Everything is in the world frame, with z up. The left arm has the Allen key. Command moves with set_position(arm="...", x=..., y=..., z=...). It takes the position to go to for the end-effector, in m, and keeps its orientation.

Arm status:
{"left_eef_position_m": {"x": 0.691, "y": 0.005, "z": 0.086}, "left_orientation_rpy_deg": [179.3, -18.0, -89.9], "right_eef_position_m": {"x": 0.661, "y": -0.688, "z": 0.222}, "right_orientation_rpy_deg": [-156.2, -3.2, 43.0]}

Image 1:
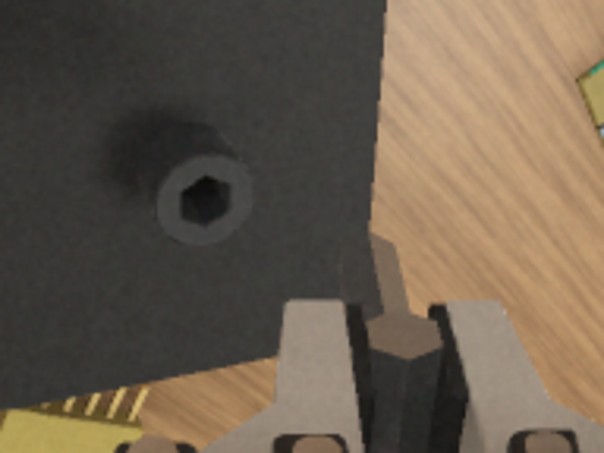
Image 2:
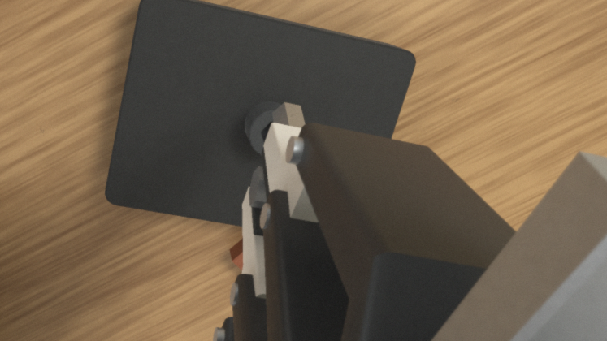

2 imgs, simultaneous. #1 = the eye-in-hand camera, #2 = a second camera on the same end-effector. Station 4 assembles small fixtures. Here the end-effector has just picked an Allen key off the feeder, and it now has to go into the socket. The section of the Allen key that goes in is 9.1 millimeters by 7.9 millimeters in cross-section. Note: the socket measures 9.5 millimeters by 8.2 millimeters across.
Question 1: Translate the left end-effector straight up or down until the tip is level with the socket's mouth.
set_position(arm="left", x=0.691, y=0.005, z=0.056)

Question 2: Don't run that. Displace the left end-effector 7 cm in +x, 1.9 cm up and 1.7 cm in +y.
set_position(arm="left", x=0.761, y=0.022, z=0.105)
